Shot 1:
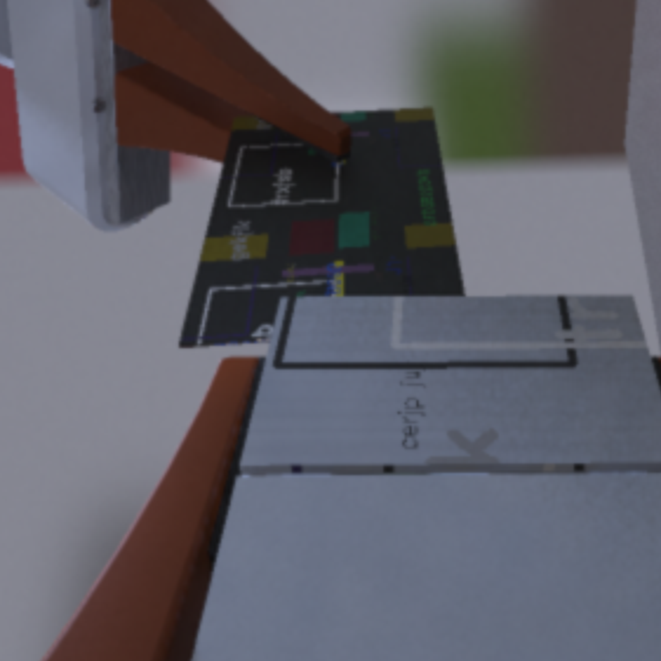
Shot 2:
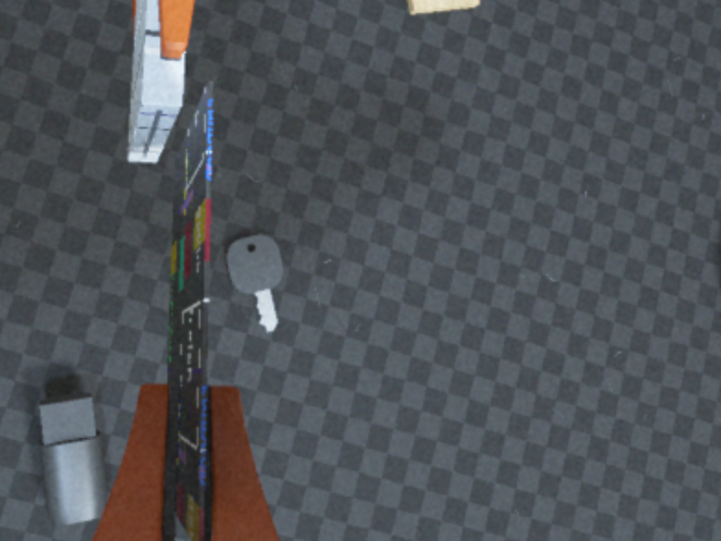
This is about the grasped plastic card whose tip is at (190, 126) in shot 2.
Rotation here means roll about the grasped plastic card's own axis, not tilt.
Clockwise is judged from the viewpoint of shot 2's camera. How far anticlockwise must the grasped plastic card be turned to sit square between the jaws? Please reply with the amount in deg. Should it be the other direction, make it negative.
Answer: 8
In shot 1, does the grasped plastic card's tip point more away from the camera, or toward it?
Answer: Toward
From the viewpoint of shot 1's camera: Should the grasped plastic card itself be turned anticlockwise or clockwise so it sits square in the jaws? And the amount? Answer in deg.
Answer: 8° clockwise
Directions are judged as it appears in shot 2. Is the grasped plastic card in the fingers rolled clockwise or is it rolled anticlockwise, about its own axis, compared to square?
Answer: Clockwise
